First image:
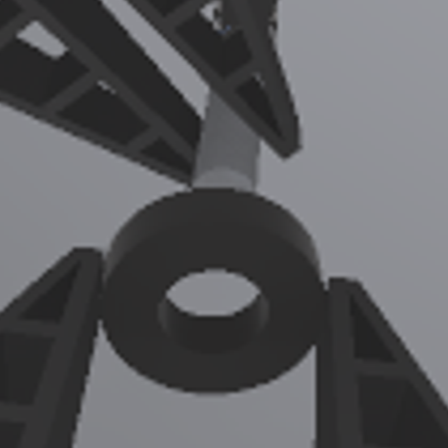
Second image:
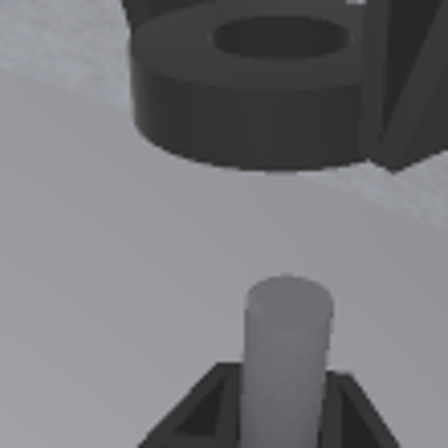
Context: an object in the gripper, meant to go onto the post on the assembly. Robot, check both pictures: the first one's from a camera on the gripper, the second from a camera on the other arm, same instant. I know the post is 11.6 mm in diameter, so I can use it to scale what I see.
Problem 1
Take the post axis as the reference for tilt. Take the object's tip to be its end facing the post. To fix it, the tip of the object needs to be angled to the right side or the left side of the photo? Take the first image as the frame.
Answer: It needs to be angled to the right side.

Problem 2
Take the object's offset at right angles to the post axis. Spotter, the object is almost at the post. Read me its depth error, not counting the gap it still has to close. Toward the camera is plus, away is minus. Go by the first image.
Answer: +4.3 mm
